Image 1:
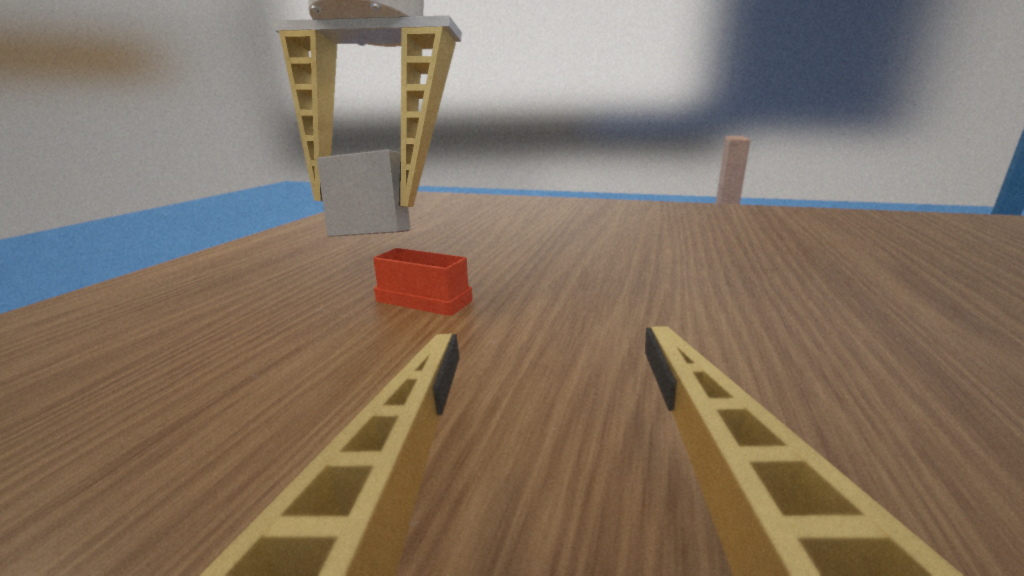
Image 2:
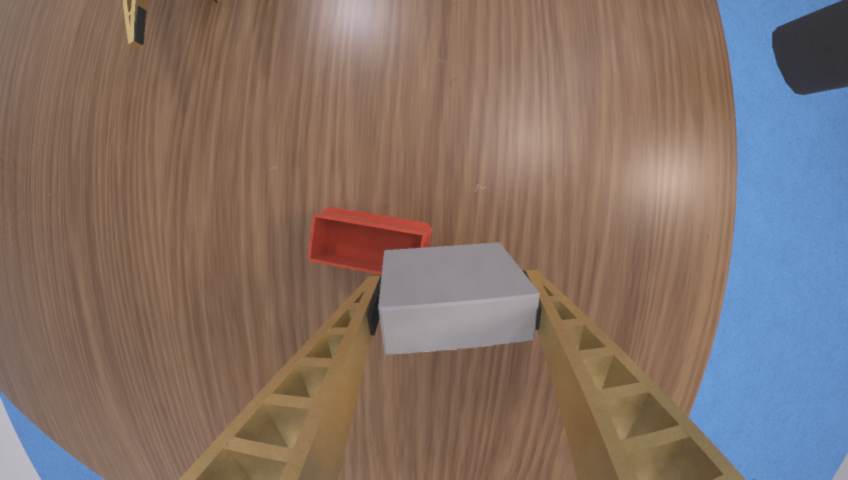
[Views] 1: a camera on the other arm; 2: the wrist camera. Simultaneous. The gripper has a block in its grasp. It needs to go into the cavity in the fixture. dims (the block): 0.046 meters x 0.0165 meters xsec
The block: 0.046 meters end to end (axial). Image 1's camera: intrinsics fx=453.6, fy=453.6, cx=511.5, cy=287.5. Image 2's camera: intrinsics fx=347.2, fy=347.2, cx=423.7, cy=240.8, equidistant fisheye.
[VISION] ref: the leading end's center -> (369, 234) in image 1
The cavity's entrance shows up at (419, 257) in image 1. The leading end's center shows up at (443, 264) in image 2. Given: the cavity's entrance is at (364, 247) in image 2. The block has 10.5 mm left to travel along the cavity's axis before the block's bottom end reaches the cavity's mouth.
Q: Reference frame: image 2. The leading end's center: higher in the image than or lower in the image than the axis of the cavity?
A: lower
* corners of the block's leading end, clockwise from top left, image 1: (329, 236), (344, 235), (409, 231), (397, 232)
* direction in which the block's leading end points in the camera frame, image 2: [-0.07, -0.33, 0.94]
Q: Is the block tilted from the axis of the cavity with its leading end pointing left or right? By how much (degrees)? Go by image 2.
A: 6° left
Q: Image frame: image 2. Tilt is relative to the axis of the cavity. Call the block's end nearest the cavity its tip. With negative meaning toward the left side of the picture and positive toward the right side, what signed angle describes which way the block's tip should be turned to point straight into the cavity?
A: +6°
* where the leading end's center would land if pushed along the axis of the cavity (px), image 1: (371, 250)
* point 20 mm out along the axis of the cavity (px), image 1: (416, 223)
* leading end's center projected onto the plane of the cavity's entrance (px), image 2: (442, 259)
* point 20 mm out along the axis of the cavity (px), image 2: (353, 255)
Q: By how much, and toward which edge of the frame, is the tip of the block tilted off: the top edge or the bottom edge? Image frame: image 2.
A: 11° toward the top edge
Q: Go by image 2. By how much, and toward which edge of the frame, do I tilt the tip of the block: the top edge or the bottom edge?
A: 11° toward the bottom edge
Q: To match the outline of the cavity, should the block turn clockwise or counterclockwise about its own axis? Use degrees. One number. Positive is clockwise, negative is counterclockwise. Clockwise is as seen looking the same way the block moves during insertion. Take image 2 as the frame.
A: 13
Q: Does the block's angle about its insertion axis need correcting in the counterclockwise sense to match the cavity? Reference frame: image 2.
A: No.
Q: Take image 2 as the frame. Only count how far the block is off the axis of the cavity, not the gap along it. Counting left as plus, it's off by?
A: -34.6 mm
